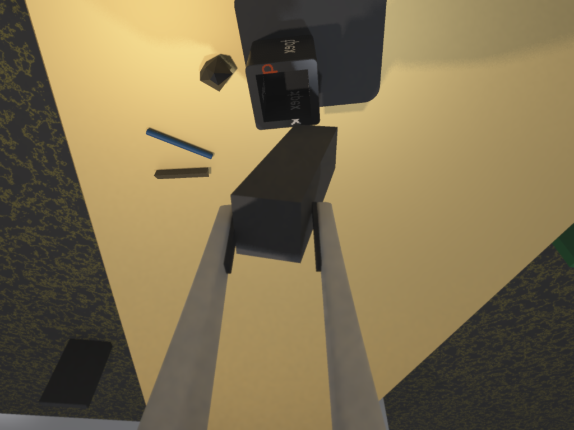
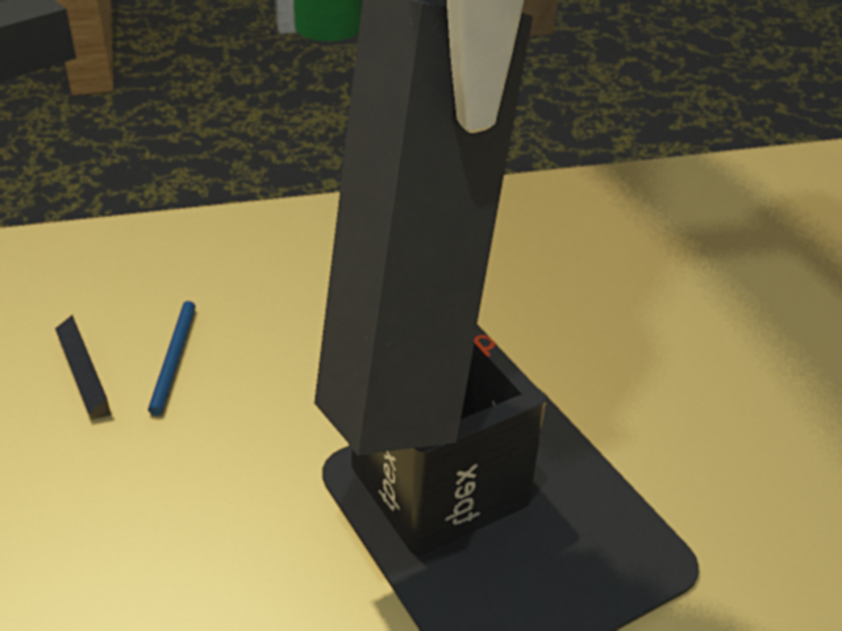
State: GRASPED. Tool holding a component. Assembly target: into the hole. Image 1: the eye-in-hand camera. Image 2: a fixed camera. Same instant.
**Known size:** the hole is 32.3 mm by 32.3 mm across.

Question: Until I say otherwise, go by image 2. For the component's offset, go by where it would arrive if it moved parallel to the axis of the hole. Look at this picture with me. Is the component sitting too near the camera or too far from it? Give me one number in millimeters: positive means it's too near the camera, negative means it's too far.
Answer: +31.0 mm

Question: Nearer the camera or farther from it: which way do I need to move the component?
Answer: Farther from it.

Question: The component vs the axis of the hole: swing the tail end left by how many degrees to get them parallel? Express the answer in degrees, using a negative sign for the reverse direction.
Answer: 6

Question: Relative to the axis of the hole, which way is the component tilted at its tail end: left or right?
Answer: Right

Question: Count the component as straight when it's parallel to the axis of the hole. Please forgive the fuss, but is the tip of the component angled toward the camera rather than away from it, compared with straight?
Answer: Yes

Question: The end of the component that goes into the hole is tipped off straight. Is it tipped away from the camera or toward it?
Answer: toward

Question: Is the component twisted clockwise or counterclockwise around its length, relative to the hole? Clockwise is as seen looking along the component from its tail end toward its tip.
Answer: Clockwise

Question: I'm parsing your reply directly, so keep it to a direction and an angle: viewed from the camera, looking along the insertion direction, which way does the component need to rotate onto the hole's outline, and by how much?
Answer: counterclockwise 4°

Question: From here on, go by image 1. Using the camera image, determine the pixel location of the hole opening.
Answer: [284, 97]

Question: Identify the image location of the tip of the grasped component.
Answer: [315, 146]

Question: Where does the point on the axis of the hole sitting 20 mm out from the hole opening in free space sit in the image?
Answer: [284, 112]

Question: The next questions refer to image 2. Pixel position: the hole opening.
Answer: [446, 378]

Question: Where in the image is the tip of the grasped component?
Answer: [383, 422]

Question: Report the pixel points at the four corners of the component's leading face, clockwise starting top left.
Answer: [313, 403], [406, 394], [456, 442], [358, 455]

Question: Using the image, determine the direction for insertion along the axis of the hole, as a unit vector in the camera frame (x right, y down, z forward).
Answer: [-0.03, 0.76, 0.65]

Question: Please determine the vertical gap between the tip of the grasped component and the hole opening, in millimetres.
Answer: 12.8 mm

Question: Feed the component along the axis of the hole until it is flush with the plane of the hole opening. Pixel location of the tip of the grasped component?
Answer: [383, 455]

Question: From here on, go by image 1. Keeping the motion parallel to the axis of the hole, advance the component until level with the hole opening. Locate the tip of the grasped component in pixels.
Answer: [314, 136]
